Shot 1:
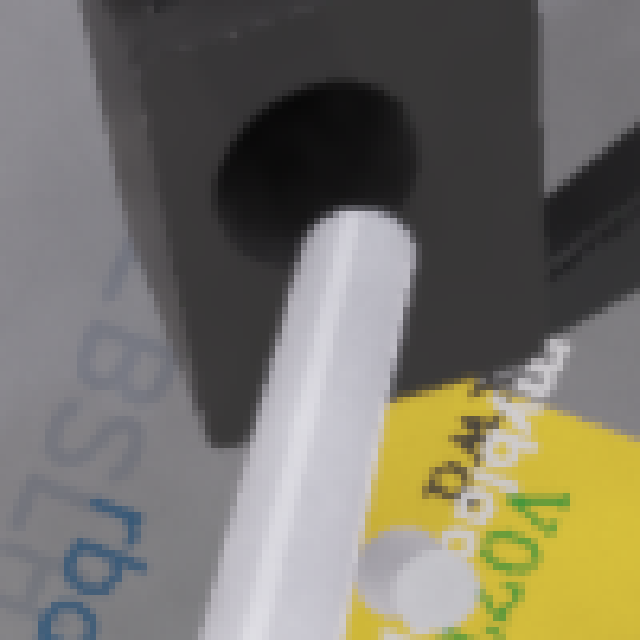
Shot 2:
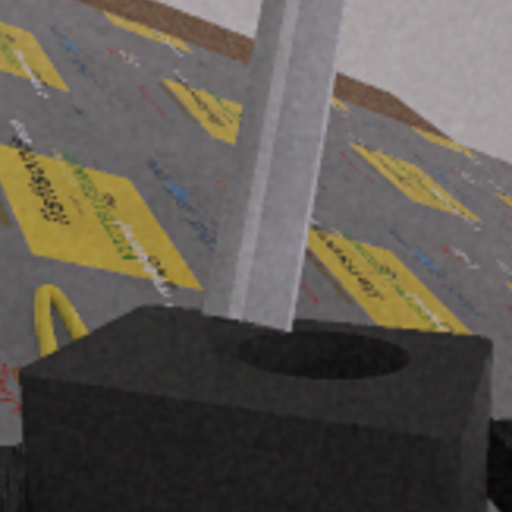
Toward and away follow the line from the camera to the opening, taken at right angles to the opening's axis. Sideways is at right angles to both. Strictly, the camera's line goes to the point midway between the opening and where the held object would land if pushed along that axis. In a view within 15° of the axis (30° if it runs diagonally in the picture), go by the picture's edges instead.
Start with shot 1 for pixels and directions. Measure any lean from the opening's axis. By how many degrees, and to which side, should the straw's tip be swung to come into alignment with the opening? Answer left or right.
19 degrees, left
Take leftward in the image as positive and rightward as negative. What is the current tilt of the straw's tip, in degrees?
-19°
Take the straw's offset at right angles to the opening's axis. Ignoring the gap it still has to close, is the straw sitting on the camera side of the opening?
No
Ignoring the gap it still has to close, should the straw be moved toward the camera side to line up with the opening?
Yes
